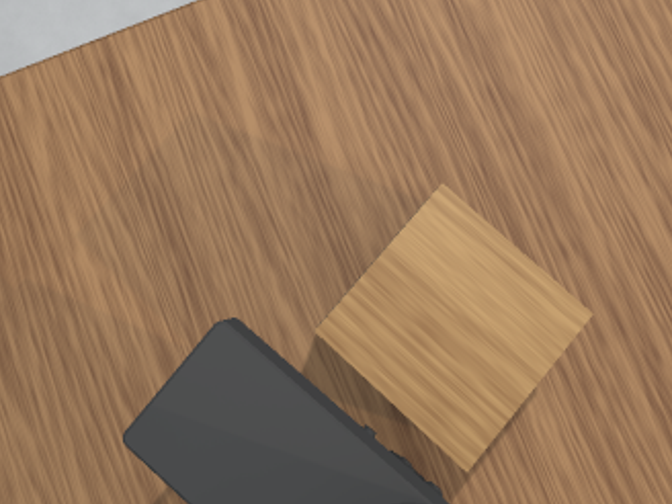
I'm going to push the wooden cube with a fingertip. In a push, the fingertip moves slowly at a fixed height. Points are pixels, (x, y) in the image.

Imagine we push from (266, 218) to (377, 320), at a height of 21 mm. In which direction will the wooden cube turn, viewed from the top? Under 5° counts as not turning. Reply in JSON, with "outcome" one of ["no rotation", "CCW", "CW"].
{"outcome": "CCW"}
